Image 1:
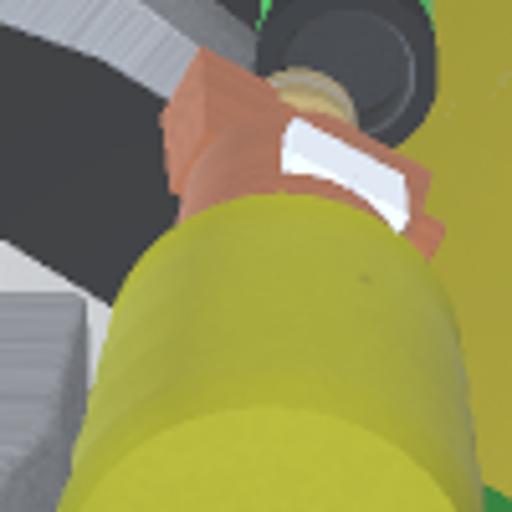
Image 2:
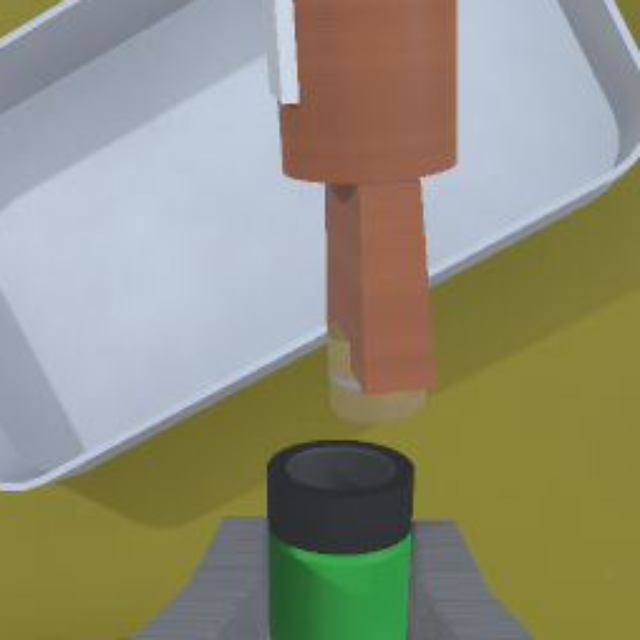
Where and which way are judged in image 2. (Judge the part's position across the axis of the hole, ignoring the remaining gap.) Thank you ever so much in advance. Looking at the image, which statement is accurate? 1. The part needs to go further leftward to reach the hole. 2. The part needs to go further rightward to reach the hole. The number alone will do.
1
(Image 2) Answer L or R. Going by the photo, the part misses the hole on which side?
R
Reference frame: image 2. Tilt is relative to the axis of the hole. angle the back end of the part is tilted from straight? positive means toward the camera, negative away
+3°
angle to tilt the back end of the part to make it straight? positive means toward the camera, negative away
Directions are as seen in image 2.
-3°
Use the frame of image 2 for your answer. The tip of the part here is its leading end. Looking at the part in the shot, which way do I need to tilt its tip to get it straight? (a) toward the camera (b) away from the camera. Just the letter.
a
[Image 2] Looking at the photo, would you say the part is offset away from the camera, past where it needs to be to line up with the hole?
No
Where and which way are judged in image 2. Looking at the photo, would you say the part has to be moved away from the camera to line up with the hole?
Yes
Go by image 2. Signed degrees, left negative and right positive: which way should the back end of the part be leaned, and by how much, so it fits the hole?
+4°
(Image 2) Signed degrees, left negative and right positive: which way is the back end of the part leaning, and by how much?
-4°
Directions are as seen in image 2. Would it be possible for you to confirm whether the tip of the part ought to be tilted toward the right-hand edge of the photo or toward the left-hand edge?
It ought to be tilted toward the left-hand edge.
